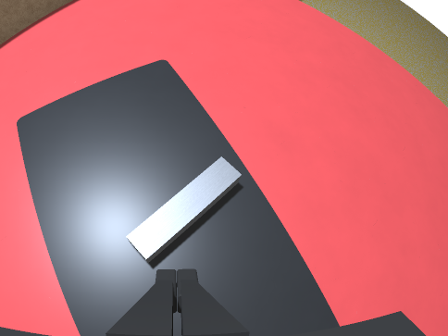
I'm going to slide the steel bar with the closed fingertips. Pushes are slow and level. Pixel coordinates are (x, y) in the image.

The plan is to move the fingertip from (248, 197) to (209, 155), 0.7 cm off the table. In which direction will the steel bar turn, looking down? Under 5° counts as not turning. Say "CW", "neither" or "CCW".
CCW
